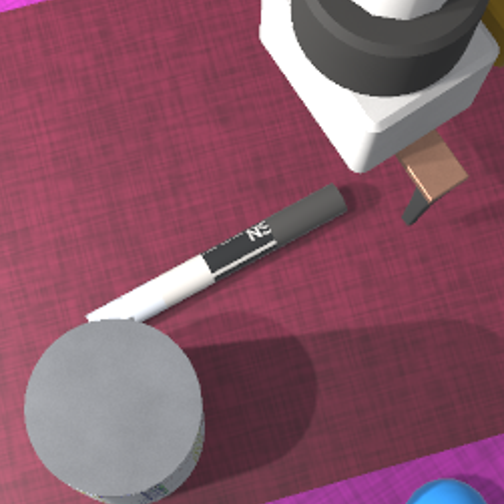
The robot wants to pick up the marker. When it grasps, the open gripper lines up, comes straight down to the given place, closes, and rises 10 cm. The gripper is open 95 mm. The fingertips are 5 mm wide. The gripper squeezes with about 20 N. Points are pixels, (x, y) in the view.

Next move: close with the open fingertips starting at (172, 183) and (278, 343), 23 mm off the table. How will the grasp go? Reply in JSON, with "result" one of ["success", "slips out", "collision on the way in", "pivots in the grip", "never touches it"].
{"result": "never touches it"}
